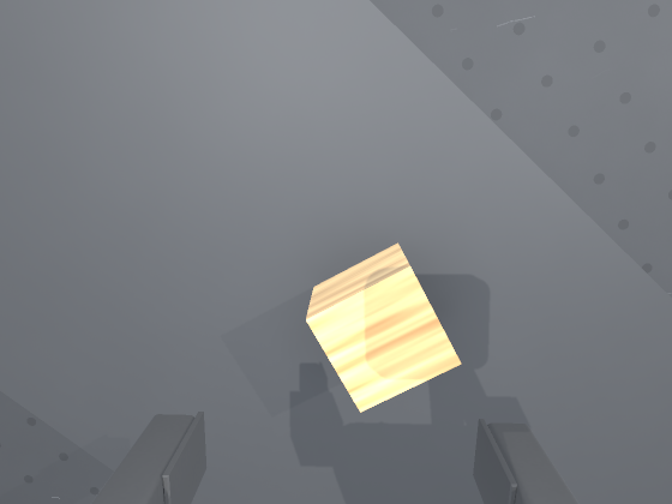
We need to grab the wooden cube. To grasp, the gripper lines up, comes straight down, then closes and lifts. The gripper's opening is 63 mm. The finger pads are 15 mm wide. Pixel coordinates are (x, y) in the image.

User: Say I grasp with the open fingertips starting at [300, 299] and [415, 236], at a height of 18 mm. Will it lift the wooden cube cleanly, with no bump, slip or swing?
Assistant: Yes.
